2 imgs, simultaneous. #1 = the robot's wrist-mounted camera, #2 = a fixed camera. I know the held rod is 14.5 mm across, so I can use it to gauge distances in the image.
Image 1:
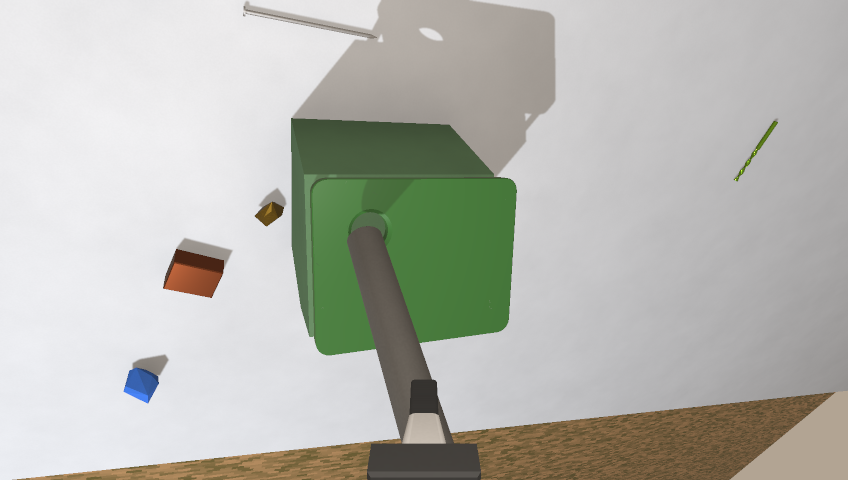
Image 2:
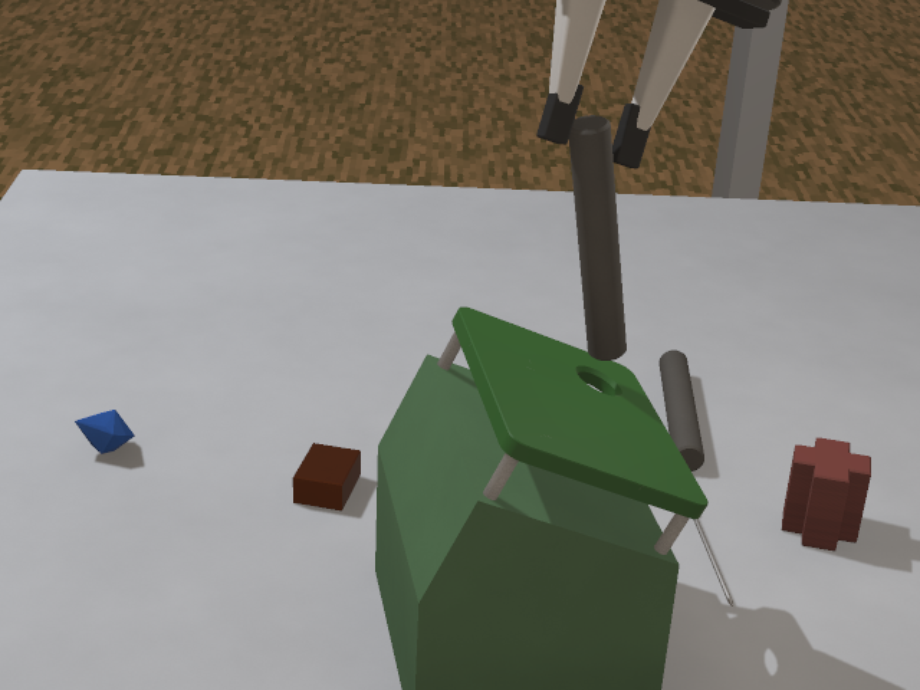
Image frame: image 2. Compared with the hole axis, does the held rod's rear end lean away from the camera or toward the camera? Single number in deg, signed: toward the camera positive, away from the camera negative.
20

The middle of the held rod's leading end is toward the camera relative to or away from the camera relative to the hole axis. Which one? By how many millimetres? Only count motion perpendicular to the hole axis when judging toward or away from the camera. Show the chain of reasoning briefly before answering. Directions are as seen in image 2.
Image 2: leading end at x=607, y=351, hole at x=598, y=380
Image 1: leading end at x=364, y=237, hole at x=370, y=231
Let g be the gap along the axis, d the offset away from image 2's camera, and s the offset to the right in image 2
s ≈ -2.8 mm
In image 2 it looks 10.9 mm out along the axis: 0.94 g + 0.33 d = 10.9
In image 1 it looks -0.8 mm out along the axis: 0.3 g - 0.94 d - 0.16 s = -0.8
Solving: g = 10.0 mm, d = 4.5 mm
Answer: 4.5 mm away

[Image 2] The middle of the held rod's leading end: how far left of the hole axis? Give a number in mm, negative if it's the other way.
2.8
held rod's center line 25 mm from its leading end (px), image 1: x=378, y=284
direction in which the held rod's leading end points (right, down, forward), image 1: [-0.30, -0.71, 0.63]
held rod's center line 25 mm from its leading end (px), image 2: x=602, y=294
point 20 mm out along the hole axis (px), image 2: x=625, y=336
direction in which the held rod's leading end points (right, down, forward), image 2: [0.12, 0.84, 0.53]
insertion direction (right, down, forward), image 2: [-0.45, 0.82, 0.36]
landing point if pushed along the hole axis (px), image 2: x=594, y=373
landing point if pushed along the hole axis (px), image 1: x=358, y=232
